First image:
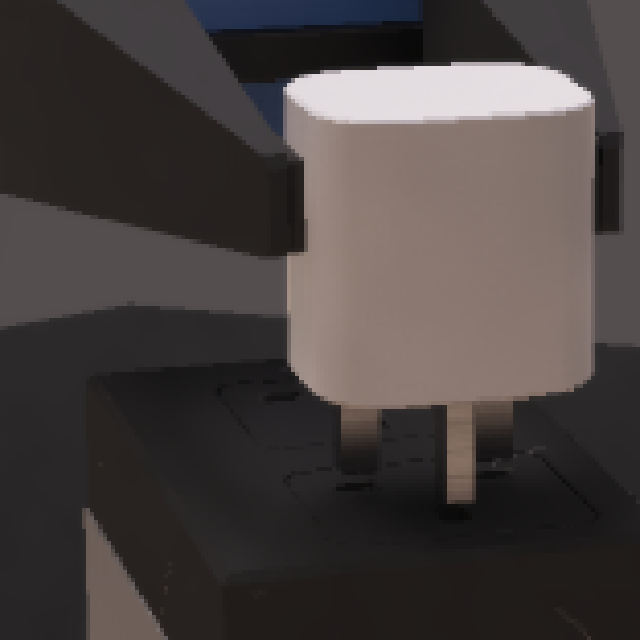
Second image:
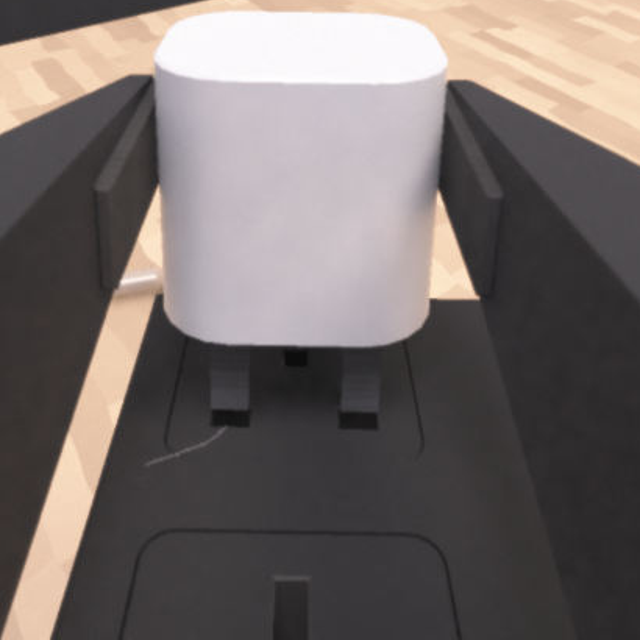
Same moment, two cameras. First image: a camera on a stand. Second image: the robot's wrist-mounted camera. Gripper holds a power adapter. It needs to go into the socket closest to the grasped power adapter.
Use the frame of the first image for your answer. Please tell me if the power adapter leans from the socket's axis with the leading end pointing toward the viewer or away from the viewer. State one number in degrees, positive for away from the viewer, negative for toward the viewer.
0
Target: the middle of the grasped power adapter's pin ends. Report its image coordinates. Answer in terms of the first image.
[440, 482]
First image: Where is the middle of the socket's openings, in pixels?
[440, 497]
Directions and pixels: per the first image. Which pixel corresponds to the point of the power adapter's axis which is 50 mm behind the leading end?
[439, 170]
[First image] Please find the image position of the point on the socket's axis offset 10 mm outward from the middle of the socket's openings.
[439, 436]
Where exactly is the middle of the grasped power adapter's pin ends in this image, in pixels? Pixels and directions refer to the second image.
[295, 365]
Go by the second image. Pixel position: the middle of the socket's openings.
[295, 377]
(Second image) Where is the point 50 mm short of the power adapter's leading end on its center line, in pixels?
[299, 112]
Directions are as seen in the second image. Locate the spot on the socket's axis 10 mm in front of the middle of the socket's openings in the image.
[296, 331]
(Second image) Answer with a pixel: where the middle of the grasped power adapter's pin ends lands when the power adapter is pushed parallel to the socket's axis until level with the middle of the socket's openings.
[295, 376]
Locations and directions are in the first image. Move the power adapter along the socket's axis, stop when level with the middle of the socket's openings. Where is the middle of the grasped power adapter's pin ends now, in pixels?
[440, 497]
